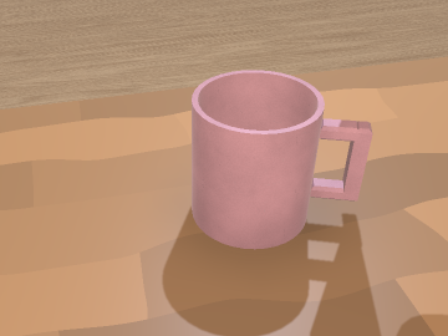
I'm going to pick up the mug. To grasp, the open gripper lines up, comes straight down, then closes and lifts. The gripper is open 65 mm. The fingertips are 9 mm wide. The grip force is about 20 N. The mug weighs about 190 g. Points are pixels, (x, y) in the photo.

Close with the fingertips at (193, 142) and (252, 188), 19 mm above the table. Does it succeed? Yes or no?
Yes
